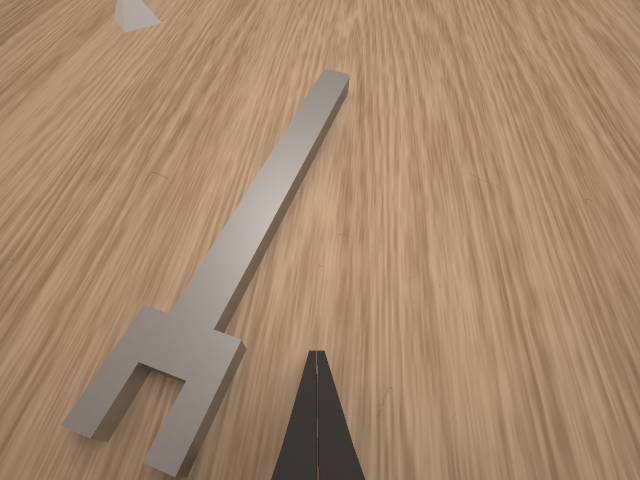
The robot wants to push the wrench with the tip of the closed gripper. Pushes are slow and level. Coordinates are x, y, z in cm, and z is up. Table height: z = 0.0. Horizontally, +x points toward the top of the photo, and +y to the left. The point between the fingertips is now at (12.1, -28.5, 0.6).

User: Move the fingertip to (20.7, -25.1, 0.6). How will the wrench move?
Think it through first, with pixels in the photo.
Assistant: The push goes from (316, 363) to (248, 181).
In the photo, it goes mostly up.
The center of mass is at (260, 214).
The push's line passes through the center of mass.
Pushing up, through the center of mass, slides it with almost no turn.
Answer: It slides along with almost no turn.
